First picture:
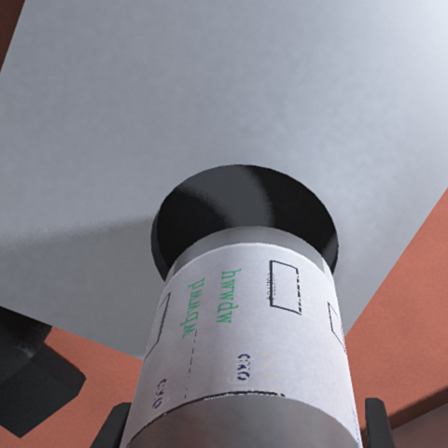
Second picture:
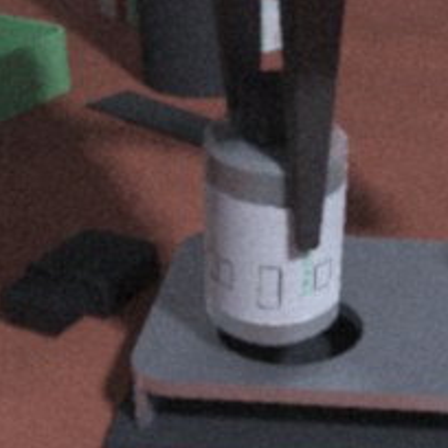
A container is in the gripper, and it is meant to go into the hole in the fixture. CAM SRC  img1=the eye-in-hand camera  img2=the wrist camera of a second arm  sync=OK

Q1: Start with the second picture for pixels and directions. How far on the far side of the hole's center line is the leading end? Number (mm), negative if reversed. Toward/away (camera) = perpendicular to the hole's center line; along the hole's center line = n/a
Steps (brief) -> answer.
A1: The second picture: leading end at x=271, y=310, hole at x=290, y=326
The first picture: leading end at x=250, y=293, hole at x=245, y=248
Let g be the gap along the axis, d the offset away from the second picture's camera, and s the offset to the right in the second picture
s ≈ -4.9 mm
In the second picture it looks 4.3 mm out along the axis: 0.86 g + 0.5 d = 4.3
In the first picture it looks 3.2 mm across the axis (right is positive): -0.99 d + 0.12 s = 3.2
Solving: g = 7.2 mm, d = -3.8 mm
So: -3.8
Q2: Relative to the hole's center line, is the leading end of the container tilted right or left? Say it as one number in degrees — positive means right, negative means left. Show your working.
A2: Leading end at x=271, y=310
50 mm back along its center line: x=276, y=139
If it were straight, that would be at x=268, y=131
The difference has a component of 7.5 px right
At about 4.15 px/mm, that's 7.5 / 4.15 = 1.8 mm
Its rear end leans asin(1.8 / 50) = 2° that way, so its leading end points left
So: -2
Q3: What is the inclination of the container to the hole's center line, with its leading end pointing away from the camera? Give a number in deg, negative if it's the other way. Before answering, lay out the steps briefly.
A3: Leading end at x=271, y=310
50 mm back along its center line: x=276, y=139
If it were straight, that would be at x=268, y=131
The difference has a component of 7.0 px closer to the camera
At about 1.53 px/mm, that's 7.0 / 1.53 = 4.6 mm
Its rear end leans asin(4.6 / 50) = 5° that way, so its leading end points farther from the camera
So: +5
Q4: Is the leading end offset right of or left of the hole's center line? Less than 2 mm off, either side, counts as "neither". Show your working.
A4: Leading end at x=271, y=310, hole at x=290, y=326
Gap along the axis ≈ 7.2 mm
Pushed straight in, it lands at x=272, y=333
Its miss has a component of 18.0 px left
Scale that way ≈ 3.69 px/mm
Offset = 18.0 / 3.69 = 4.9 mm
So: Left
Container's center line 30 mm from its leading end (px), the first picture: x=245, y=417
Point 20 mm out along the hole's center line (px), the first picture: x=229, y=312
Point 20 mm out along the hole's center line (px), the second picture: x=289, y=260
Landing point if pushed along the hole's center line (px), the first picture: x=254, y=271
